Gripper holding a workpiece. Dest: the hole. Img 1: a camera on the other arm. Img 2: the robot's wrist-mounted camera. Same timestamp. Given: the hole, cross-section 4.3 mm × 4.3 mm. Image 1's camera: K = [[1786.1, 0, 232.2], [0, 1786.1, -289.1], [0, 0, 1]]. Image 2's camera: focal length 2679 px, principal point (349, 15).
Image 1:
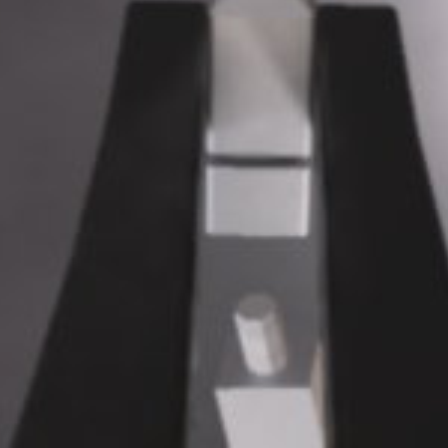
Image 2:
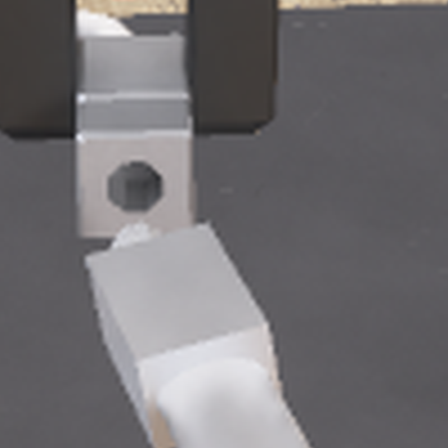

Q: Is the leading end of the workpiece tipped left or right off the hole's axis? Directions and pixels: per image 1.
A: Left
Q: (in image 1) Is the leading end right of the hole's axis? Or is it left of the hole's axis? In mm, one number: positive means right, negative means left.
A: 0.1
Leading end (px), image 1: (255, 307)
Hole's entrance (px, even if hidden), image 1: (257, 205)
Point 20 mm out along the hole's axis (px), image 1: (253, 380)
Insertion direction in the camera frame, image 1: [0.01, -0.93, -0.38]
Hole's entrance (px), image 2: (135, 187)
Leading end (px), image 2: (137, 246)
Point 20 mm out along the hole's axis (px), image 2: (137, 297)
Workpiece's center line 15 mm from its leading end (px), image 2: (183, 334)
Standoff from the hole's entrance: 11.4 mm
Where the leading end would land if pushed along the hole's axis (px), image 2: (136, 186)
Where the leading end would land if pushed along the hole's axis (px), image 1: (257, 206)
